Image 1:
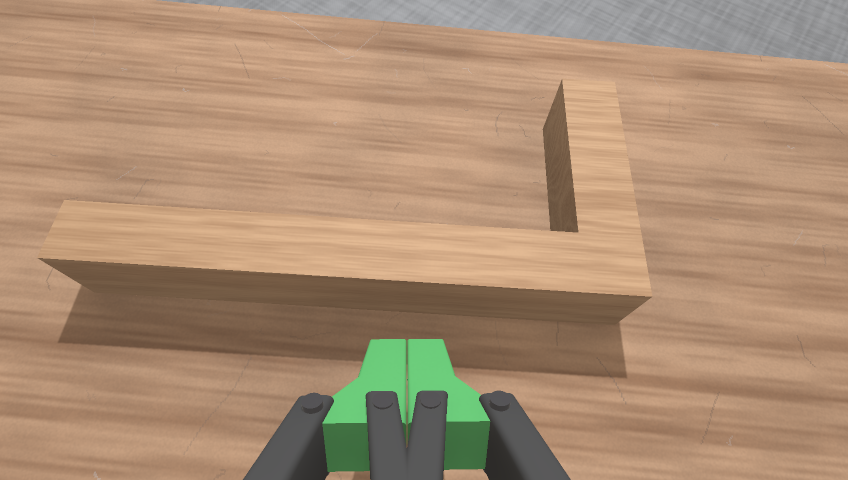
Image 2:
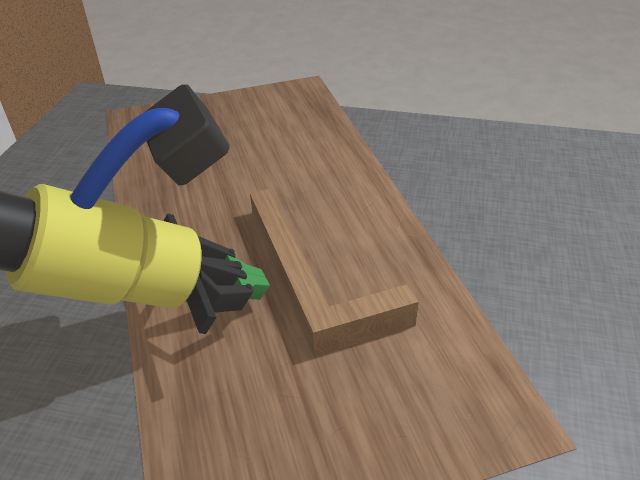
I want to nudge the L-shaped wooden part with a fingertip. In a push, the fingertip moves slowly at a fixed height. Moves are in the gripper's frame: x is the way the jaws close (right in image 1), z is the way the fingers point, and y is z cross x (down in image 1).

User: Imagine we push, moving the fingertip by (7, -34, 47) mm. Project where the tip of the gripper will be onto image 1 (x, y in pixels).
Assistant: (427, 181)

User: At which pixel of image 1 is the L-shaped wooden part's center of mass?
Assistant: (421, 239)

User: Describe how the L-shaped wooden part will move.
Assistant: It slides along with almost no turn.
